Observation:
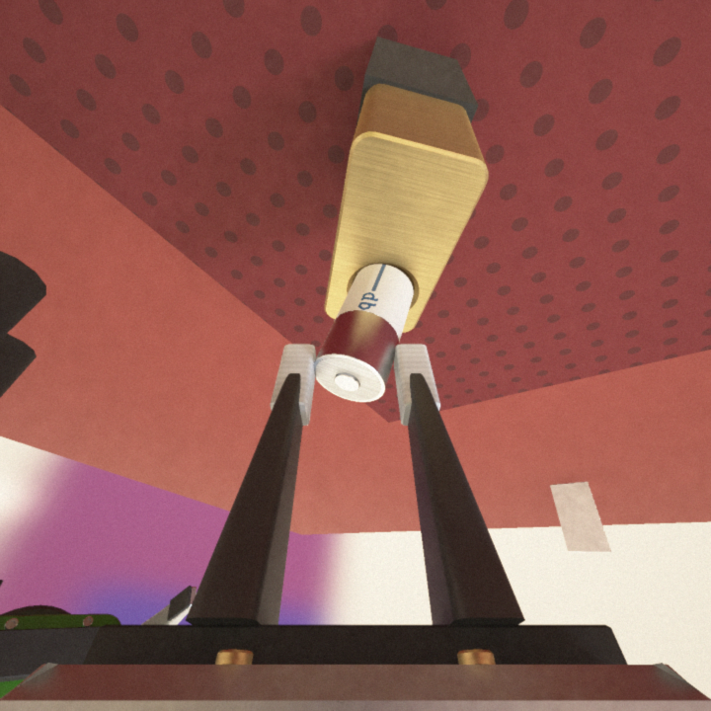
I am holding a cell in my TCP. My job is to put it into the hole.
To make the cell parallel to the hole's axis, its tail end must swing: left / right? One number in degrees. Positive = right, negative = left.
11.6
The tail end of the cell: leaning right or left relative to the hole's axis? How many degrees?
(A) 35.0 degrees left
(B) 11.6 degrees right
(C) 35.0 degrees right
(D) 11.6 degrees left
D
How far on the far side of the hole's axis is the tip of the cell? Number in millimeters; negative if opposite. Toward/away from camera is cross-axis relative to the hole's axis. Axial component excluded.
-4.1
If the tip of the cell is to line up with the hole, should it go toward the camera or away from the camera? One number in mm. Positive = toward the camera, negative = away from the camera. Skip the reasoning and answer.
-4.1
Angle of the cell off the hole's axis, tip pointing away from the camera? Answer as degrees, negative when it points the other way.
0.6
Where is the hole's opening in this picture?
[382, 292]
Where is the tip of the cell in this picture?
[383, 289]
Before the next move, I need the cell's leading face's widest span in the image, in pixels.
60
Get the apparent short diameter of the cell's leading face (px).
46
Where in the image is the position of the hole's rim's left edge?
[351, 290]
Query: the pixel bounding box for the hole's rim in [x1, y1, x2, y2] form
[351, 266, 414, 315]
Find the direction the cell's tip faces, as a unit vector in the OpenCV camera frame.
[0.30, -0.74, 0.61]
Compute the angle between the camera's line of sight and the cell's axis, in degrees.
40.8
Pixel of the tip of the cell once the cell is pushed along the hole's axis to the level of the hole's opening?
[383, 285]
